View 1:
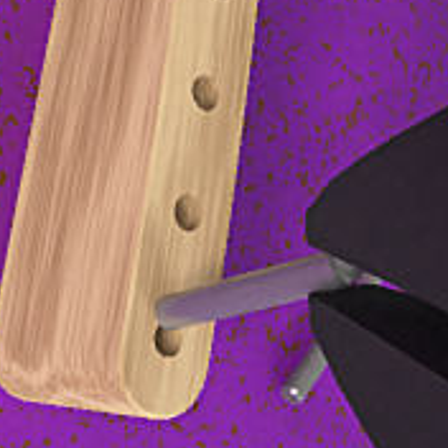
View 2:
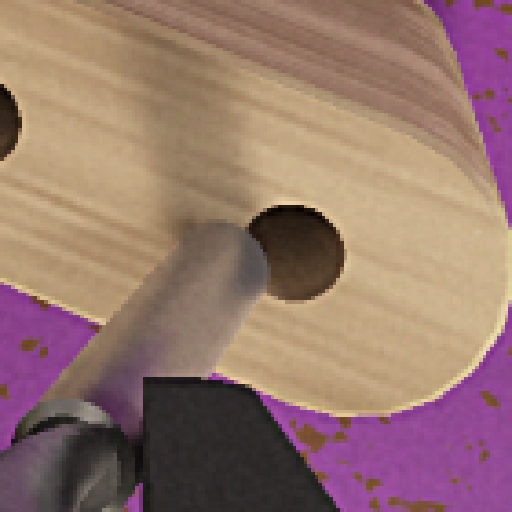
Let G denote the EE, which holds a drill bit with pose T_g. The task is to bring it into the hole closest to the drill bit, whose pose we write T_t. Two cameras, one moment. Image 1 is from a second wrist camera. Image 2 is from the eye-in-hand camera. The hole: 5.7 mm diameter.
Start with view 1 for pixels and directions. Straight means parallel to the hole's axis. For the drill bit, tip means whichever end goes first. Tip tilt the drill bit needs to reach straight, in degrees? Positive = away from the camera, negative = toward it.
+5°
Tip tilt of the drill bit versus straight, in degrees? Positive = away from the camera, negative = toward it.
-5°
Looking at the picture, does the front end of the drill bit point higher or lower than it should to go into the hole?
lower
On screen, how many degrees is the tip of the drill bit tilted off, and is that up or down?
11°, down
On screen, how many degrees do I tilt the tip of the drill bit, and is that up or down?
11°, up
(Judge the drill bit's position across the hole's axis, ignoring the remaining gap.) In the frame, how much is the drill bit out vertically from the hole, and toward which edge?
3.5 mm, toward the top edge
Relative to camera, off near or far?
Near
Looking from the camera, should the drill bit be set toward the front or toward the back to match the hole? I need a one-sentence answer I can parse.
It should be set toward the back.
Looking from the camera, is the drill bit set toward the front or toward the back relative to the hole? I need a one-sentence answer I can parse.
It is set toward the front.
